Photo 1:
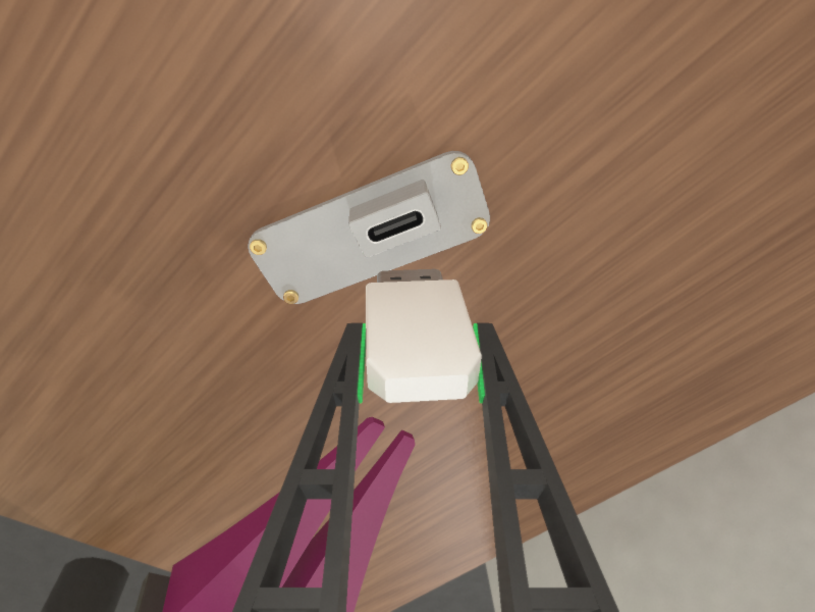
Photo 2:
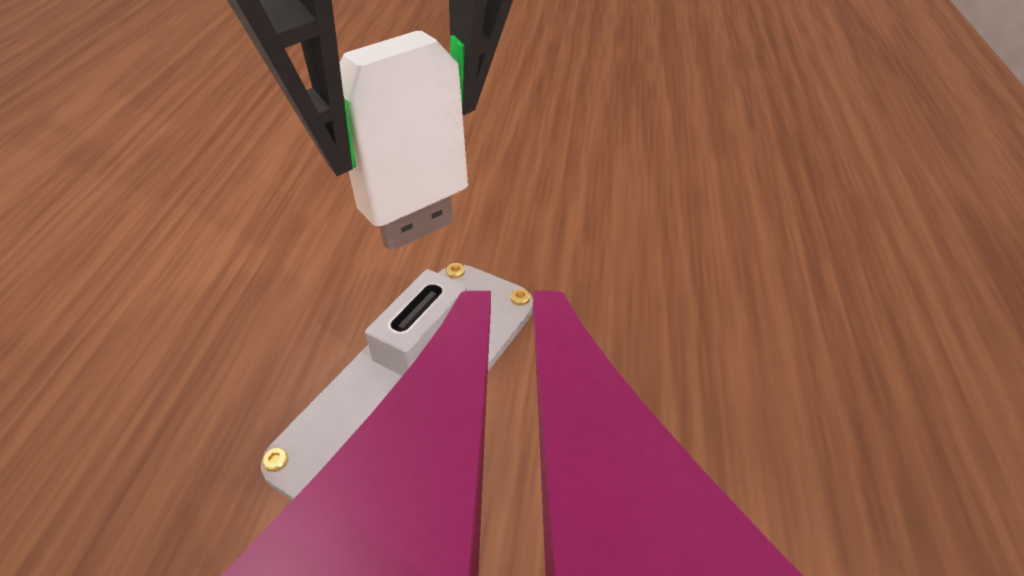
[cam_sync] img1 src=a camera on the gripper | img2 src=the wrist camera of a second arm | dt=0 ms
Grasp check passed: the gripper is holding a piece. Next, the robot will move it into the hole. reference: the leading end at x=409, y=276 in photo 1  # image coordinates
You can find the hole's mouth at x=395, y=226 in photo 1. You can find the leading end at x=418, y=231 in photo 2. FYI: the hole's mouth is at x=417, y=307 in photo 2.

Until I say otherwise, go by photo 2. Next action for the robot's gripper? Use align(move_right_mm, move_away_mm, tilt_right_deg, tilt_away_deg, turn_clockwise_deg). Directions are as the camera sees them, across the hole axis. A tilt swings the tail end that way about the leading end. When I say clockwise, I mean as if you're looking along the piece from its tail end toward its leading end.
align(-4.2, 1.8, 0, 0, -22)
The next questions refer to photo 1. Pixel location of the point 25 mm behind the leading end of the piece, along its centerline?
x=416, y=323
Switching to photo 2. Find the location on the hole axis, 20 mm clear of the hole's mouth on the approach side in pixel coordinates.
x=408, y=258
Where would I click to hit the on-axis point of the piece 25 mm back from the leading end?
x=406, y=151
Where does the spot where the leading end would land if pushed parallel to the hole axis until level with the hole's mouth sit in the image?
x=431, y=309
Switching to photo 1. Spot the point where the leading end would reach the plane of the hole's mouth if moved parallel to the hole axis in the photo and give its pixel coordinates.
x=403, y=234
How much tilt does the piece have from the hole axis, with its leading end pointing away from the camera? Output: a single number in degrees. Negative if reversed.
0
